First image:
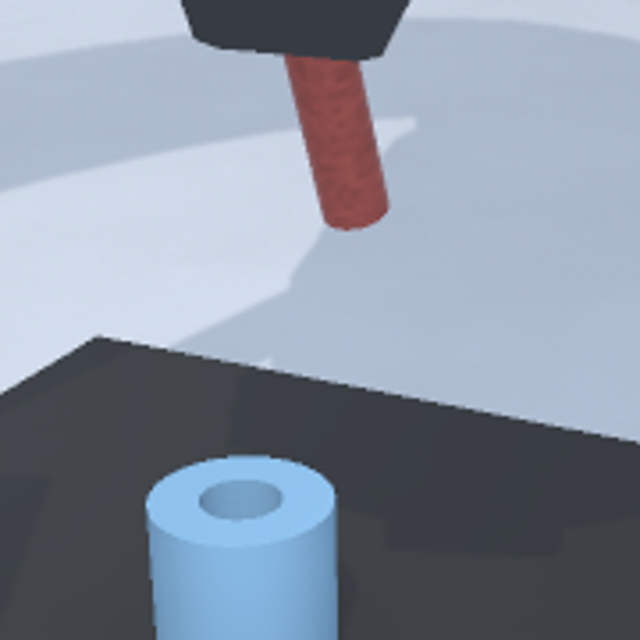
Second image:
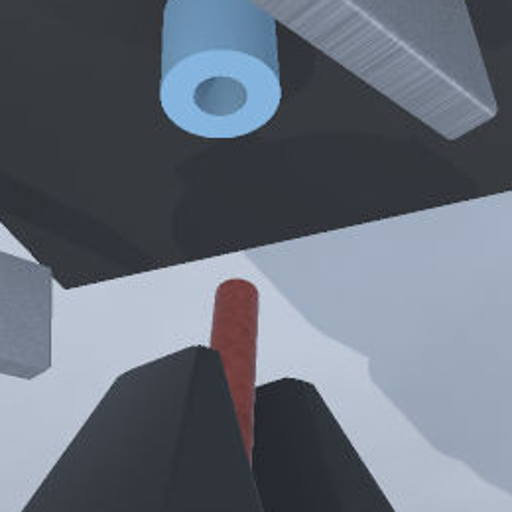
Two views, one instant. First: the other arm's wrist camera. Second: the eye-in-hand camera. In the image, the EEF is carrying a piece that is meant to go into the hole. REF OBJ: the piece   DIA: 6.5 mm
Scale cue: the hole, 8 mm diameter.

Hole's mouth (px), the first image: [240, 499]
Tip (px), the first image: [355, 209]
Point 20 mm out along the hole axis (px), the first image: [231, 299]
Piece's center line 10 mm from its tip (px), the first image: [335, 119]
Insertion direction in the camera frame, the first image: [0.02, 0.91, 0.41]
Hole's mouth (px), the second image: [220, 96]
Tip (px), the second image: [237, 296]
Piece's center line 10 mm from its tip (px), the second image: [233, 341]
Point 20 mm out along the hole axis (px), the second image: [222, 202]
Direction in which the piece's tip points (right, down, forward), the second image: [0.07, -0.60, 0.80]
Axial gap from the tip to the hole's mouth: 23.8 mm
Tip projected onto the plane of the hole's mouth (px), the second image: [233, 173]
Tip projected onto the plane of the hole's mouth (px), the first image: [358, 435]
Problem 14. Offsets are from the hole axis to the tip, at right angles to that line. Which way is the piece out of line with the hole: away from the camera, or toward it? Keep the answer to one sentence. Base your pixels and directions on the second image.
It is out of line away from the camera.
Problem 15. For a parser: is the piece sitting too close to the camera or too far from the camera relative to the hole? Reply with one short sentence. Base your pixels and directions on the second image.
It is too far from the camera.
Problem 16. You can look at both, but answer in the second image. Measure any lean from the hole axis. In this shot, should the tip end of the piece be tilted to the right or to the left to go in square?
It should be tilted to the left.
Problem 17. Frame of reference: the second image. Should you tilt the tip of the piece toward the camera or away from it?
toward
